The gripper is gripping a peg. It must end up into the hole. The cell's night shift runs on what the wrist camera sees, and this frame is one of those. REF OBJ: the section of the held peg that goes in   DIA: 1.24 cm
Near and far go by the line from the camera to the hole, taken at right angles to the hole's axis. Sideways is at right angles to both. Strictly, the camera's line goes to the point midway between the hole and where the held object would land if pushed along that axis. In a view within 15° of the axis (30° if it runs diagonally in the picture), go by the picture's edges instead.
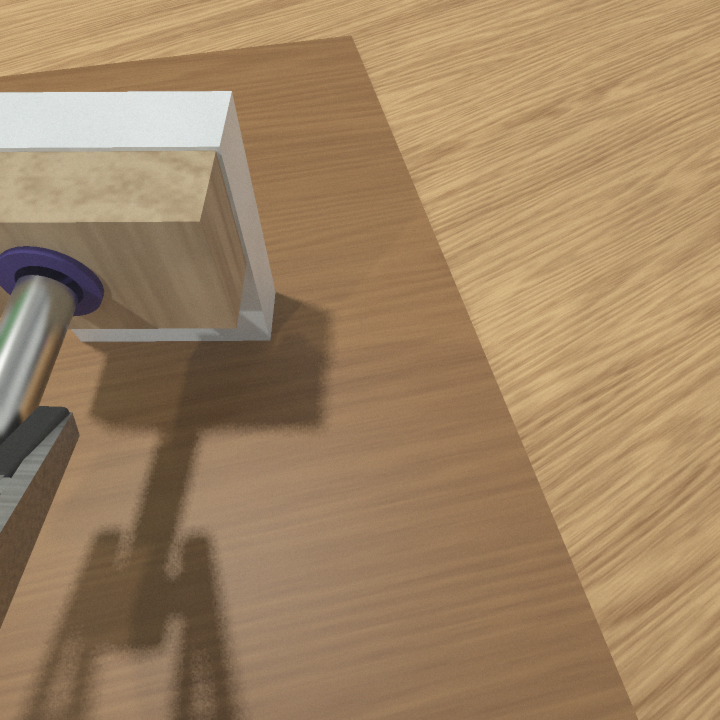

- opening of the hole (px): (49, 287)
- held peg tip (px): (48, 292)
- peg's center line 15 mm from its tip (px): (24, 350)
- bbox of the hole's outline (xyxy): [14, 266, 83, 306]
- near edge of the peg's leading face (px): (53, 279)
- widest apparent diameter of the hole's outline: 72 px
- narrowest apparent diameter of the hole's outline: 35 px
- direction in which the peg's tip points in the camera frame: [0.04, -0.87, 0.49]
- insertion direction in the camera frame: [0.00, -0.84, 0.54]
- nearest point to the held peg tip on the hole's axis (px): (47, 292)
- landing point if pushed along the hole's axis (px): (50, 287)
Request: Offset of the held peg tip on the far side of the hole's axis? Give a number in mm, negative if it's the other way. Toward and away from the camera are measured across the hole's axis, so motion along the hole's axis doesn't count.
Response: 0
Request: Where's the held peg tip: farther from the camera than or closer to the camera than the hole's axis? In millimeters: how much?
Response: 0 mm
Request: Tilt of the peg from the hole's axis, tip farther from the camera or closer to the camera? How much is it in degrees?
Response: 4° closer
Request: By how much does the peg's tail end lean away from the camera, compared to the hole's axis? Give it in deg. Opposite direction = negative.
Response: 4
